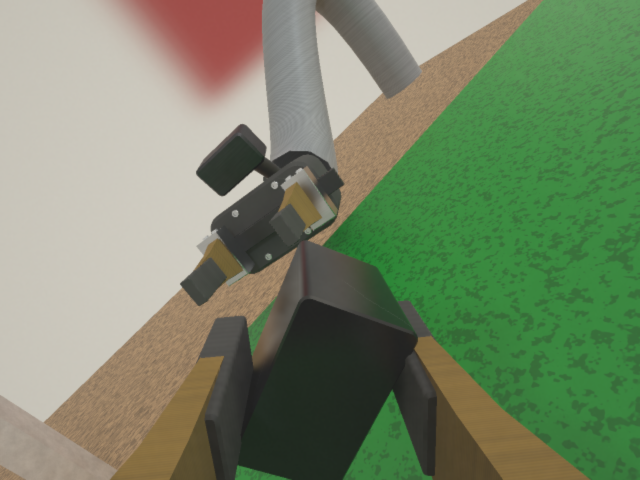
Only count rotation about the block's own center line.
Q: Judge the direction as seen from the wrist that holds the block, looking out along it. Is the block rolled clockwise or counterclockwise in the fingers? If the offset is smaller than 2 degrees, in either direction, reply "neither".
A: clockwise
